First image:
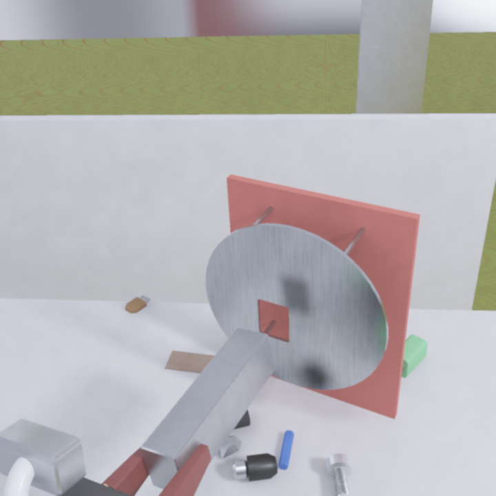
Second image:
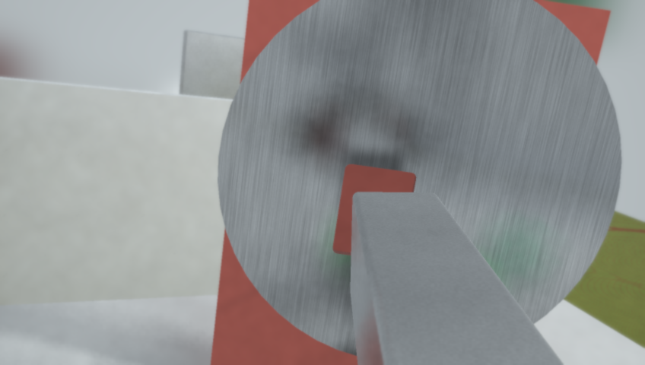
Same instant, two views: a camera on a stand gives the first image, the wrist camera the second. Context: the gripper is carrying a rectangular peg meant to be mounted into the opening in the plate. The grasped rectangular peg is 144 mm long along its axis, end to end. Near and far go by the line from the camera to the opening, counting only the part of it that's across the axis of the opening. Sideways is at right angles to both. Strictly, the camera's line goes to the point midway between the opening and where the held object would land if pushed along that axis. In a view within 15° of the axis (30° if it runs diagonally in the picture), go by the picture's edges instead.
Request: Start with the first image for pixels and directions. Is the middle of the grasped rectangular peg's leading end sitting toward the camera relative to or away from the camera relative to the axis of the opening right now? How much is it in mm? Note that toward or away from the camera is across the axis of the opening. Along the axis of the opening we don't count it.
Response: 2 mm toward
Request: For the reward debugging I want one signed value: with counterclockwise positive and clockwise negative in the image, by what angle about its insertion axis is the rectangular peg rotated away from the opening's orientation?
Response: 8°
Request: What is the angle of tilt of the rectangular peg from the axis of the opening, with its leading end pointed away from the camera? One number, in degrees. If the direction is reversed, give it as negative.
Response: 0
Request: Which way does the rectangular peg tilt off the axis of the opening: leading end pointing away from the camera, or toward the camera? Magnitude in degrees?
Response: 0°
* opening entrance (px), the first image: x=273, y=321
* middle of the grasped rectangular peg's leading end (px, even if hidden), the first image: x=256, y=348
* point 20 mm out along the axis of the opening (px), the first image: x=263, y=334
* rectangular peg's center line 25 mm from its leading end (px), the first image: x=242, y=367
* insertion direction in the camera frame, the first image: [0.47, -0.51, 0.72]
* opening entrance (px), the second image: x=373, y=213
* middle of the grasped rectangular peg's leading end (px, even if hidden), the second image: x=392, y=245
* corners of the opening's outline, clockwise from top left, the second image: x=345, y=163, x=417, y=173, x=400, y=262, x=331, y=252
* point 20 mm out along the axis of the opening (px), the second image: x=377, y=228
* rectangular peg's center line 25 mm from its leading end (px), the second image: x=401, y=271
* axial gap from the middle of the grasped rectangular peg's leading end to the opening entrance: 41 mm
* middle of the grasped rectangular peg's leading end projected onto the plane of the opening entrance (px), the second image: x=381, y=212
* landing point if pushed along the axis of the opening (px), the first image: x=276, y=321
